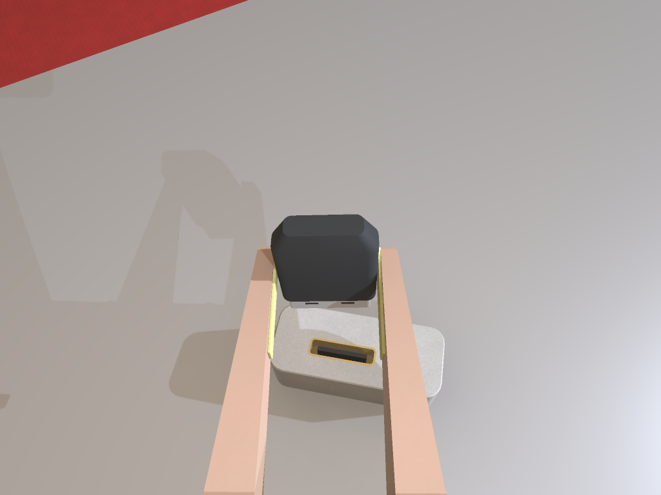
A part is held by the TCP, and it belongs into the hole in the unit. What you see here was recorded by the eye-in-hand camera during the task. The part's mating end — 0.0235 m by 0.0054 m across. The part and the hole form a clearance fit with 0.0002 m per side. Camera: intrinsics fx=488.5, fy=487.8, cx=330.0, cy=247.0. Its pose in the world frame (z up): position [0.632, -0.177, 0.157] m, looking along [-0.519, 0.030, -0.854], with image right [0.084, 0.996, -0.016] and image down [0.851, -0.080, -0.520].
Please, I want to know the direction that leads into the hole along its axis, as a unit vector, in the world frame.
[0.00, 0.00, -1.00]
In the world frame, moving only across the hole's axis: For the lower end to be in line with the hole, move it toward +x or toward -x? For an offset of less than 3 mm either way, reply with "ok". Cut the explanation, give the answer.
ok
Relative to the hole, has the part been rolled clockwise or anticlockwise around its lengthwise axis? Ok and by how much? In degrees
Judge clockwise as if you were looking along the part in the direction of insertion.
Anticlockwise, 10°
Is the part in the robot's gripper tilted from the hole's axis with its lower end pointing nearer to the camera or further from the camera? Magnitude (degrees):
Nearer, 3°
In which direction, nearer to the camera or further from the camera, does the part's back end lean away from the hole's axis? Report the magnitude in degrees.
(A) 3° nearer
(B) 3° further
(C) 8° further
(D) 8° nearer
B
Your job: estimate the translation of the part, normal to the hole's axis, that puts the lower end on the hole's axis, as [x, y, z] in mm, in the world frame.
[0.5, 3.7, 0.0]
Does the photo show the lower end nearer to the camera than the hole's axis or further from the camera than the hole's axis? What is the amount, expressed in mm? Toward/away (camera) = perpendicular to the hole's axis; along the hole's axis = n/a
Further, 0.2 mm
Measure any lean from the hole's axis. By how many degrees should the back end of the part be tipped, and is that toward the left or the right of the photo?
2°, toward the right.
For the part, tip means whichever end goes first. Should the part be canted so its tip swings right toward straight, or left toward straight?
Left
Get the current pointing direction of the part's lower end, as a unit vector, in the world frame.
[0.06, 0.02, -1.00]
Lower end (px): [330, 300]
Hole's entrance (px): [342, 351]
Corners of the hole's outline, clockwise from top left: [312, 339], [374, 349], [372, 364], [309, 353]
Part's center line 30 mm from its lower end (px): [324, 242]
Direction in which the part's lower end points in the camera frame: [0.04, 0.56, 0.82]
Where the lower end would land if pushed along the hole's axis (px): [332, 351]
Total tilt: 3°
